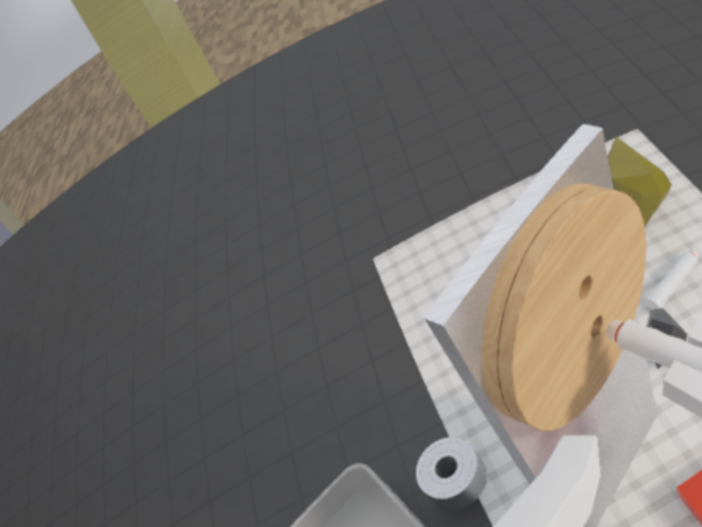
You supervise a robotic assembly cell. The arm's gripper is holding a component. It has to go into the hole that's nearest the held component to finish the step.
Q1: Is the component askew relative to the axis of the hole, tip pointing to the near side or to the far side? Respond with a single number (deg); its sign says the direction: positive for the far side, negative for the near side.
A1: -1

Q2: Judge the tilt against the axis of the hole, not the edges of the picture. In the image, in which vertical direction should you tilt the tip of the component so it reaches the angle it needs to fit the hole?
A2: Down

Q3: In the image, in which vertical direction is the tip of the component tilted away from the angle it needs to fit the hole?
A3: Up

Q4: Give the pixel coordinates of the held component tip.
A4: [609, 328]

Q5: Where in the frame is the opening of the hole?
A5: [597, 326]

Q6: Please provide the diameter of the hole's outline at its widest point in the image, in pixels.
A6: 23 px

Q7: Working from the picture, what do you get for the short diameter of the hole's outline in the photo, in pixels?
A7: 10 px

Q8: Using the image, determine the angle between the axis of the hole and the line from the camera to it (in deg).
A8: 66 degrees

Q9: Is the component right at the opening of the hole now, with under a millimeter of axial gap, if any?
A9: no

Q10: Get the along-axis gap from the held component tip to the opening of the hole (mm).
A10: 6 mm

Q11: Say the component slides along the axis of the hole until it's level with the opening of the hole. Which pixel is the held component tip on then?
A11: [597, 324]
